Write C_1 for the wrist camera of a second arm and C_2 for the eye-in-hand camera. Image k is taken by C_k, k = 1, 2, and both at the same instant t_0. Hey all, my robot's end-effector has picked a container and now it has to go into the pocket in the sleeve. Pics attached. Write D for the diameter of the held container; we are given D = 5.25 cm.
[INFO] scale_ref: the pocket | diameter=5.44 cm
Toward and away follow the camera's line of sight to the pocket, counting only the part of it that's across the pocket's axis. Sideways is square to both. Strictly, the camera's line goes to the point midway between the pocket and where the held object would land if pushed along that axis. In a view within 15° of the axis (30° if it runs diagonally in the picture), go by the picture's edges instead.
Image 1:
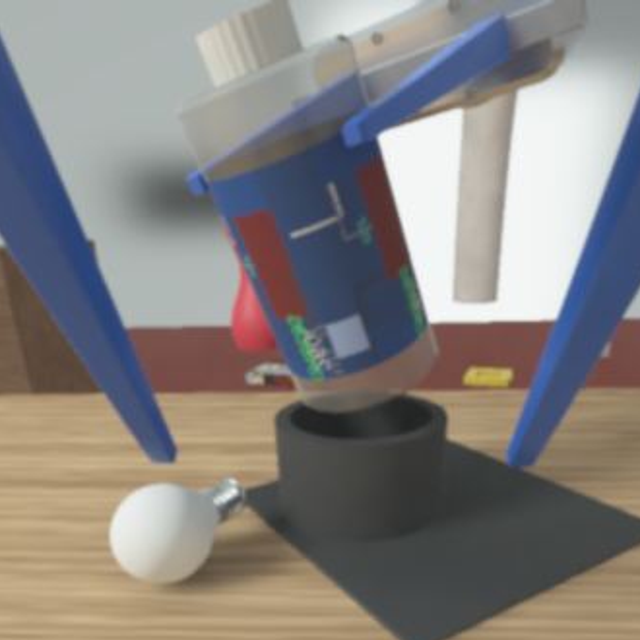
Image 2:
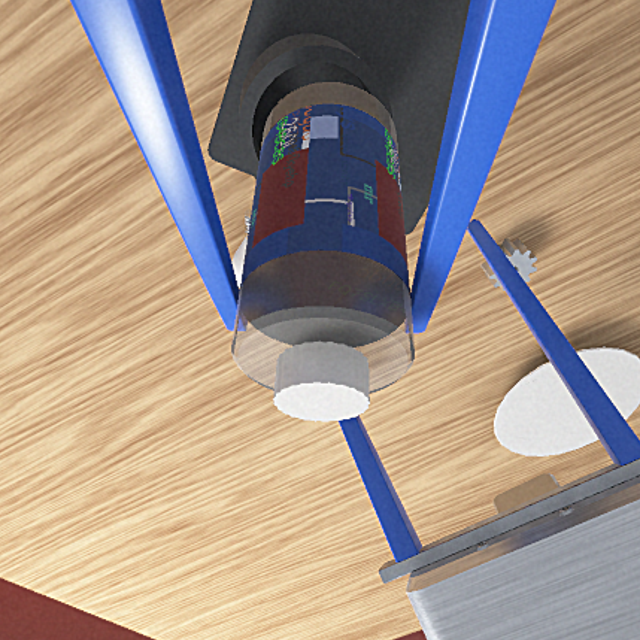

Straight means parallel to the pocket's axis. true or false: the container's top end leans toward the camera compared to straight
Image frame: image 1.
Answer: true

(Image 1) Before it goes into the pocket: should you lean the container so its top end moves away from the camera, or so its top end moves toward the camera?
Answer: away

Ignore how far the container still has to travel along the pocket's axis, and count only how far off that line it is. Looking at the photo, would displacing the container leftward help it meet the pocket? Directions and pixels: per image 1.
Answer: Yes

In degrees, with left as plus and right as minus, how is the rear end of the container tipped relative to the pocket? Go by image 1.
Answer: +17°

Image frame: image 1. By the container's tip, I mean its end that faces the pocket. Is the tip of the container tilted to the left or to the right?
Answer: The tip is tilted to the right.

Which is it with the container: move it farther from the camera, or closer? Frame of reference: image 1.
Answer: Move it farther from the camera, 1 mm.

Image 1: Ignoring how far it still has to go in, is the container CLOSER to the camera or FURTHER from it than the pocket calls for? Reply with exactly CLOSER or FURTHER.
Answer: CLOSER
